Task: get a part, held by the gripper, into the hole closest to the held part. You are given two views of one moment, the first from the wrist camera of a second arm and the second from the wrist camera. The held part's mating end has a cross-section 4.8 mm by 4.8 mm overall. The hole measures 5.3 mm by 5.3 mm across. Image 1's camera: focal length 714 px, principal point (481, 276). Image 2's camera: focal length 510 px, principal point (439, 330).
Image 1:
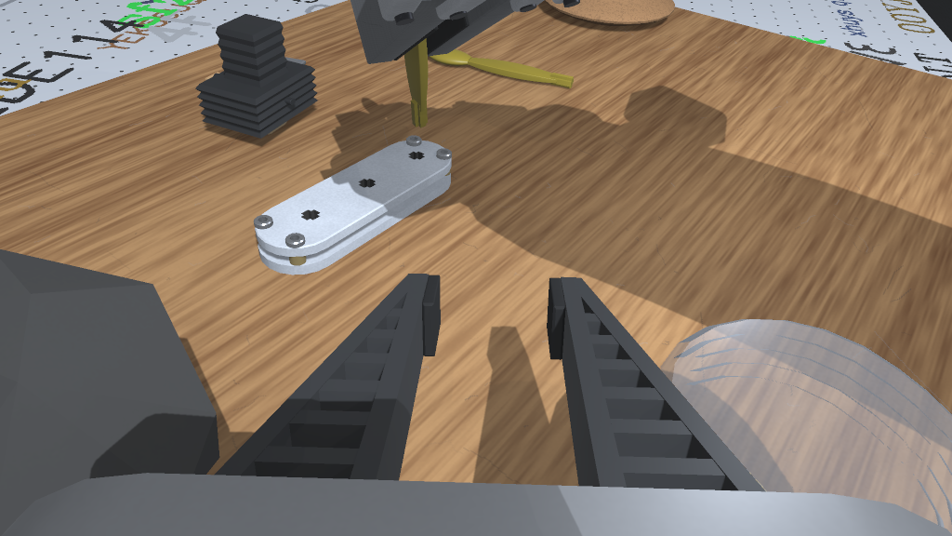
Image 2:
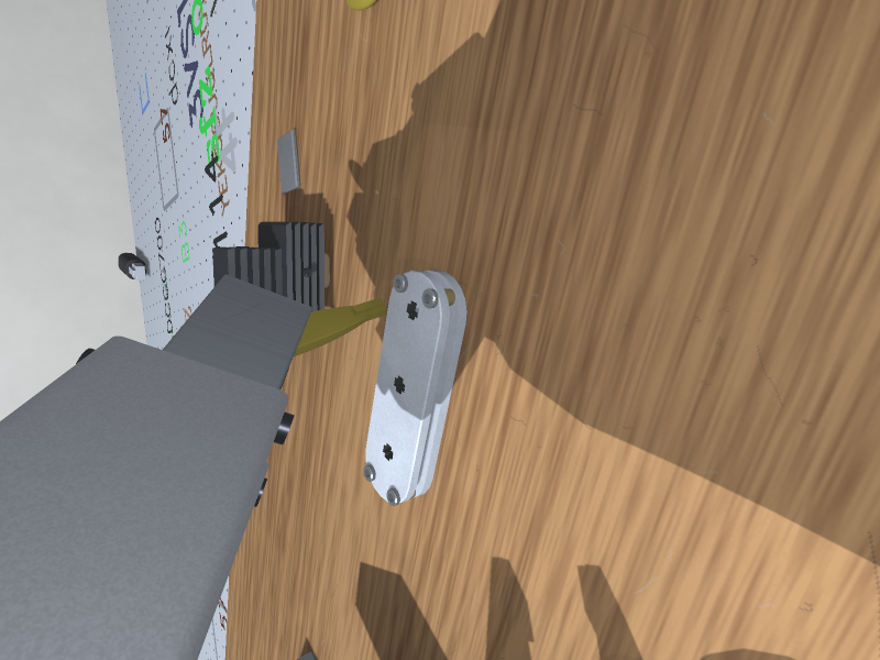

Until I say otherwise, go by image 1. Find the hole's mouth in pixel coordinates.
(416, 155)
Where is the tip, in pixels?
(420, 123)
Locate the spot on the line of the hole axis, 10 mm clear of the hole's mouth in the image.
(416, 130)
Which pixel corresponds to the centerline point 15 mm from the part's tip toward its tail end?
(417, 87)
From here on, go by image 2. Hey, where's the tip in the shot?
(381, 306)
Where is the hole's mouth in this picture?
(412, 310)
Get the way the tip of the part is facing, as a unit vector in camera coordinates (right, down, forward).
[0.70, -0.29, 0.65]
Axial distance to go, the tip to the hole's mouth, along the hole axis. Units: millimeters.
12 mm
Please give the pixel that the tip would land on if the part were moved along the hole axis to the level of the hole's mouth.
(413, 304)
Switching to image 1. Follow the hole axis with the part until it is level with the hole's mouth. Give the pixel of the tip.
(420, 153)
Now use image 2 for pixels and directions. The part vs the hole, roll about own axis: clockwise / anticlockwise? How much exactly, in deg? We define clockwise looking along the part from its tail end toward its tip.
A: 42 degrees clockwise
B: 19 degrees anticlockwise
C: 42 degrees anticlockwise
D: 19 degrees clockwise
D
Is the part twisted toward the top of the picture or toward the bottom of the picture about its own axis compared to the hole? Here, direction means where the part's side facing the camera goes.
down
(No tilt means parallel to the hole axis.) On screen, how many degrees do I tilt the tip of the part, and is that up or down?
12°, down
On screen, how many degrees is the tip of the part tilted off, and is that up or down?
12°, up
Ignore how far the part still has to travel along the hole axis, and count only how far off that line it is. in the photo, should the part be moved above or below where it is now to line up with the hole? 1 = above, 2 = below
2
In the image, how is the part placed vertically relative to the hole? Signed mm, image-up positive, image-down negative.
+2 mm
